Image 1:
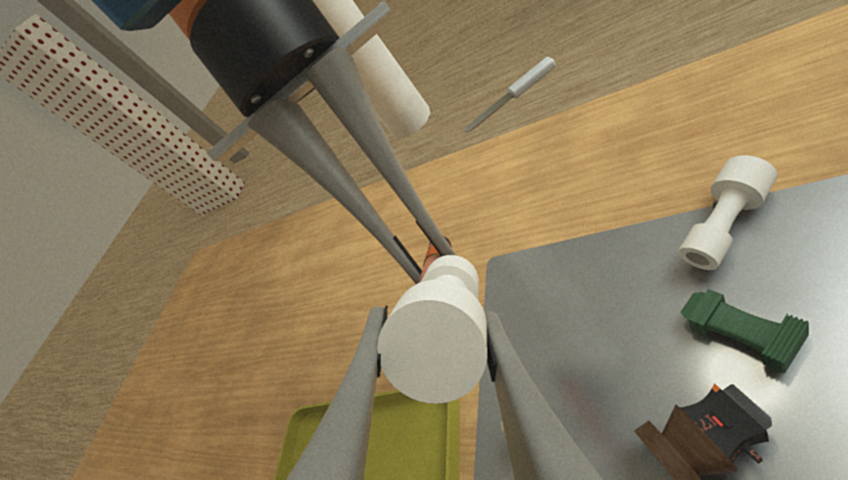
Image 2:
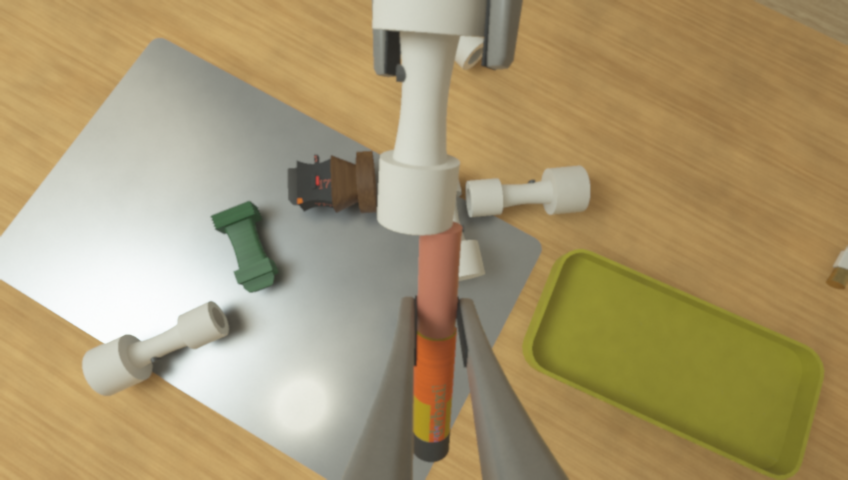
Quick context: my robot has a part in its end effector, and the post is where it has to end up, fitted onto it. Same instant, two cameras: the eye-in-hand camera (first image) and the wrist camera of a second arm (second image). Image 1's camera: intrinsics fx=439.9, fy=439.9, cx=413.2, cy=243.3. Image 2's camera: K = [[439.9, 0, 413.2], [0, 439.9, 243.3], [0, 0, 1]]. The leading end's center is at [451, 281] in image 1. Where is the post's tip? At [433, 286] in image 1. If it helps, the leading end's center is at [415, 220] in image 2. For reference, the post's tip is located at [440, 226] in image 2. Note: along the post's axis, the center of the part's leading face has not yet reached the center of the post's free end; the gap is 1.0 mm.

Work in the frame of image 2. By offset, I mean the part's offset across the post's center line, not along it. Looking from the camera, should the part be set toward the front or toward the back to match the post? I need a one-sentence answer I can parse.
It should be set toward the front.

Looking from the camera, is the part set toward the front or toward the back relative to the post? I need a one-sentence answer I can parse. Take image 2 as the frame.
It is set toward the back.

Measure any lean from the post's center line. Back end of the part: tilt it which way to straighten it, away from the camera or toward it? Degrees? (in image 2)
Away from the camera, 2°

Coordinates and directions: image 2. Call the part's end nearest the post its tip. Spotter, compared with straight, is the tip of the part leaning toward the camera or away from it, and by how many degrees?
Away from the camera, 2°
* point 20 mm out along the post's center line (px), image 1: [430, 298]
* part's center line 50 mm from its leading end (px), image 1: [441, 317]
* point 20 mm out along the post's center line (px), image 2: [443, 167]
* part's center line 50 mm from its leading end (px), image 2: [427, 61]
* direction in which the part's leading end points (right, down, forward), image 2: [-0.07, 0.90, 0.43]
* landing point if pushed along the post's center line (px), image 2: [414, 222]
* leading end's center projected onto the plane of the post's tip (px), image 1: [451, 280]

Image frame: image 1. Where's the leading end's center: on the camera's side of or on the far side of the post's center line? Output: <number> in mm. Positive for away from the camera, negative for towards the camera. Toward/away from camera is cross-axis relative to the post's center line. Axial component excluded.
-4
